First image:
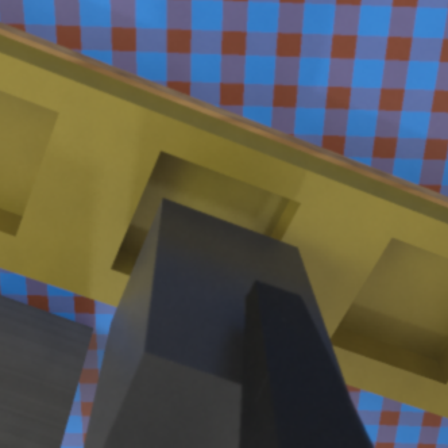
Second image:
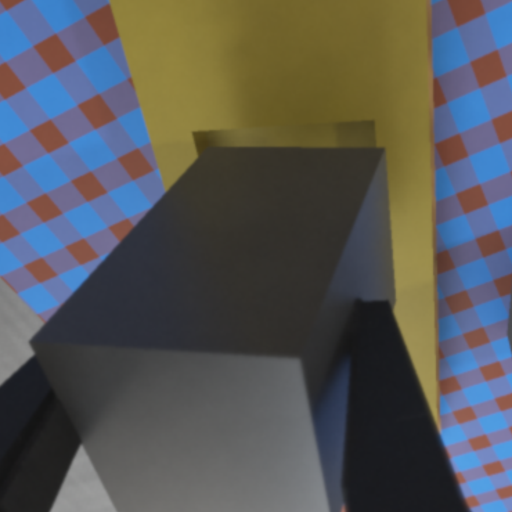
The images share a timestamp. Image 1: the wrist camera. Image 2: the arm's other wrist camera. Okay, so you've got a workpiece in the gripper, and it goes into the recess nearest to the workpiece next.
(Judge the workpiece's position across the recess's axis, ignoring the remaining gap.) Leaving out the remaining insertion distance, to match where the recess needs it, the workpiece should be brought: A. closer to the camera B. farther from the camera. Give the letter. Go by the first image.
A

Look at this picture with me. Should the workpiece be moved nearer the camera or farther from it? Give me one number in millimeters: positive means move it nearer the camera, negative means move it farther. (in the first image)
+4 mm

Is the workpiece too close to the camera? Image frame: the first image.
No.

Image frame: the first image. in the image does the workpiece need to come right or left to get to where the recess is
left

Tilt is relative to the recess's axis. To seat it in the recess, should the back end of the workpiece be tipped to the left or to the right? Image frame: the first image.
left

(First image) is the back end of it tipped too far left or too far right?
right

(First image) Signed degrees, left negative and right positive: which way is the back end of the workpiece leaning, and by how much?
+3°

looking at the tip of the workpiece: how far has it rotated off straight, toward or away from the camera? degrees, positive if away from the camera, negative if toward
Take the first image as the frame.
+9°
